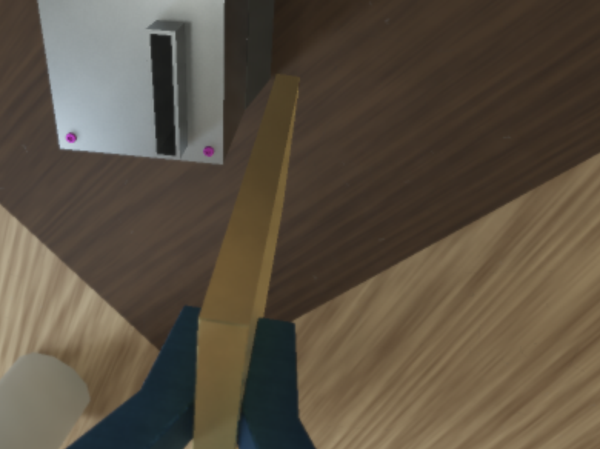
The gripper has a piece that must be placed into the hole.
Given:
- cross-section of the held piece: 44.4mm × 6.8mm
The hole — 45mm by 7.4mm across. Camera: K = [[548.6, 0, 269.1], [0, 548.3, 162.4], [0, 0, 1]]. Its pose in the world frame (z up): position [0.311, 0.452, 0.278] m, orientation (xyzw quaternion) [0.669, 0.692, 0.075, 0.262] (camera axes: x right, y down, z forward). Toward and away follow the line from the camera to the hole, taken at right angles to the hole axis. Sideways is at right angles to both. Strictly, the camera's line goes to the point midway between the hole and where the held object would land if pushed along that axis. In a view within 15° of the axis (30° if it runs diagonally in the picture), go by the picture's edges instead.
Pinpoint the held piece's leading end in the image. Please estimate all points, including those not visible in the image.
(280, 144)
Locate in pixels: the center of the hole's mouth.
(163, 98)
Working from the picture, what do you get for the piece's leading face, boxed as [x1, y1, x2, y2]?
[262, 73, 300, 206]
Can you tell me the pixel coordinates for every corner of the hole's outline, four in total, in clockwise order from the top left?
(149, 33), (171, 35), (176, 156), (156, 154)
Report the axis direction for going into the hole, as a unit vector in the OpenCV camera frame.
[0.12, -0.47, 0.87]
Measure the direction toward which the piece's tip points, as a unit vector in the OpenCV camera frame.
[0.12, -0.47, 0.87]
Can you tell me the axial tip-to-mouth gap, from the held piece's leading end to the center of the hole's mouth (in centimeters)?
2.42
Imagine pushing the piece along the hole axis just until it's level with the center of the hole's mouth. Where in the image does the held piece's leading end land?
(287, 112)
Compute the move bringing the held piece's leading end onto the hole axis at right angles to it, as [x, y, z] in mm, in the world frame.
[-4.7, -42.6, 6.4]
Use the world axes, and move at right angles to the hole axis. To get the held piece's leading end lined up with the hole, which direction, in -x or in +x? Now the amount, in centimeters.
0.47 cm -x
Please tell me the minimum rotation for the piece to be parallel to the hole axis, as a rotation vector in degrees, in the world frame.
[0, 0, 0]
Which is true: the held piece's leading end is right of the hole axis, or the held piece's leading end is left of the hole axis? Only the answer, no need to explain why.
Right
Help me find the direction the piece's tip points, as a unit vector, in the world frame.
[-0.01, -0.15, -0.99]
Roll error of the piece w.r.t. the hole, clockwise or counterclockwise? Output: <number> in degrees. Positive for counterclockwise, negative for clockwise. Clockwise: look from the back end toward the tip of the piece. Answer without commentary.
-3
